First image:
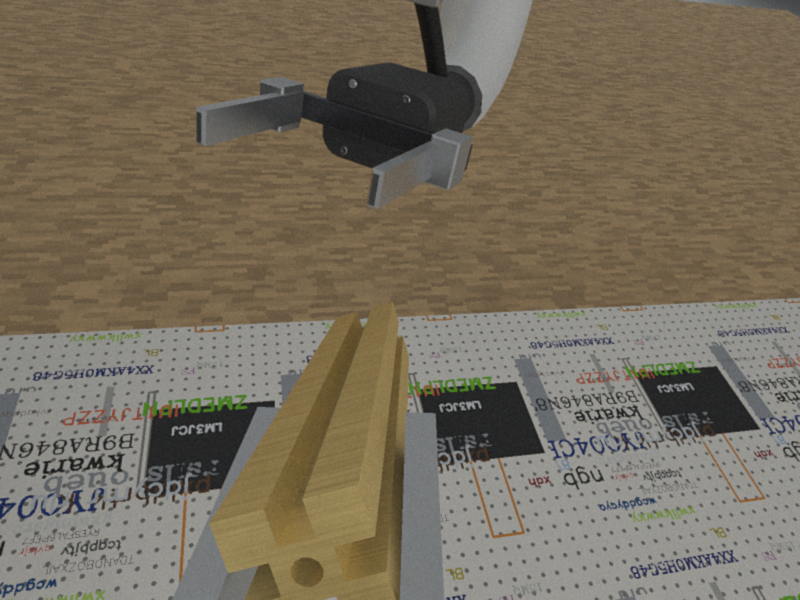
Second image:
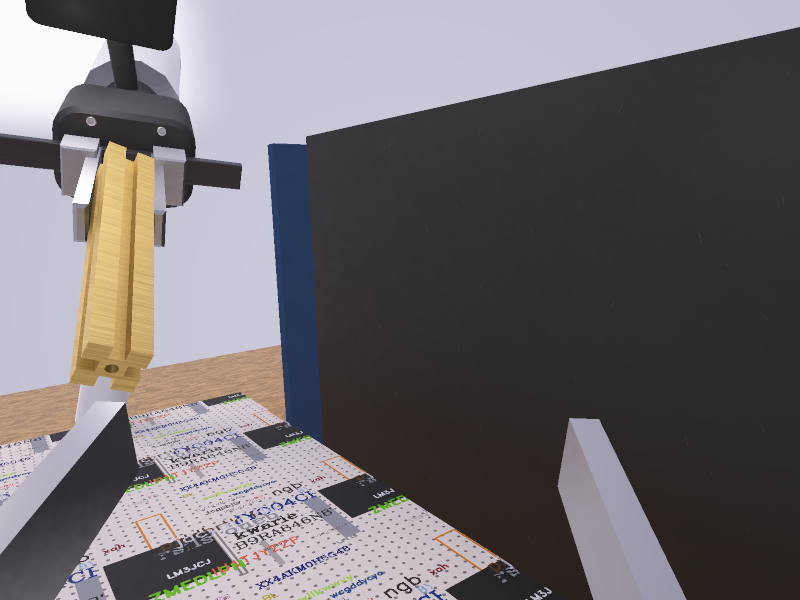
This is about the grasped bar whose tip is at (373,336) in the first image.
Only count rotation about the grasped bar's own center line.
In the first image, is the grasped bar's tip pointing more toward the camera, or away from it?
away
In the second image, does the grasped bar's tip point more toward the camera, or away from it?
toward
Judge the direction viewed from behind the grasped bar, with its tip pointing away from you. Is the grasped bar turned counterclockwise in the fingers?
yes
